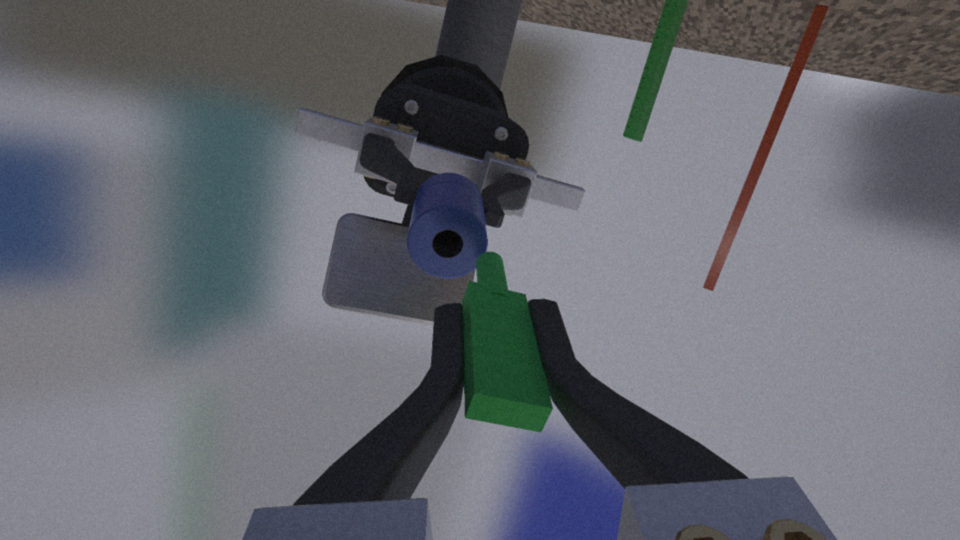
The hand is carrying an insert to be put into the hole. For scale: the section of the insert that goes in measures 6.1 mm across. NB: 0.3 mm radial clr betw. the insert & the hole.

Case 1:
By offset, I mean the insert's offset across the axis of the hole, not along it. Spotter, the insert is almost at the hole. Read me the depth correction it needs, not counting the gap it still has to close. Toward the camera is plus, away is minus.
+4.3 mm

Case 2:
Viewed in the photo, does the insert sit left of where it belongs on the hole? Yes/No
No
